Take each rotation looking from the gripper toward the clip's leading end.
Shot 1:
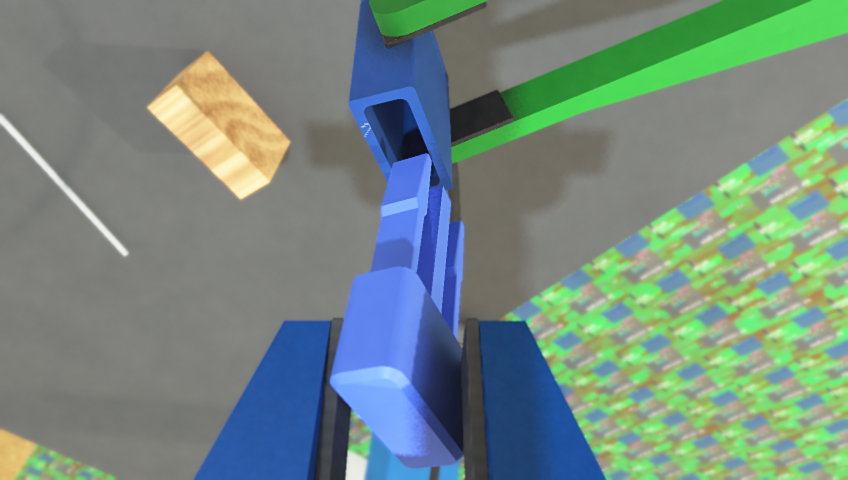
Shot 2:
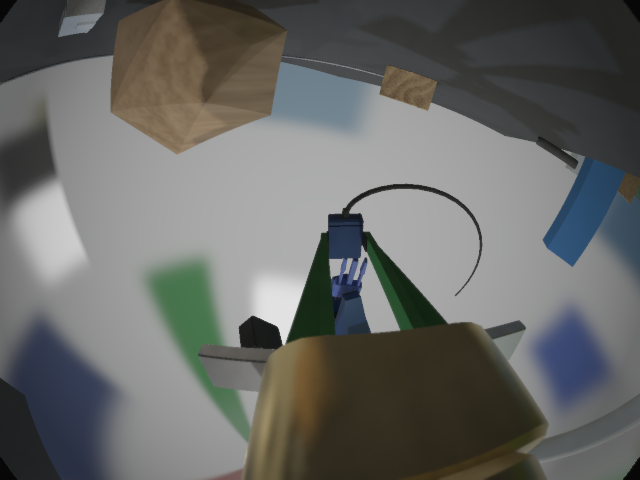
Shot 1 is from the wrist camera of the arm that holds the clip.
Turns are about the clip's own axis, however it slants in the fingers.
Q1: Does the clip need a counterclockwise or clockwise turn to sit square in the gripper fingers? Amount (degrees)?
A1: clockwise, 22.7°
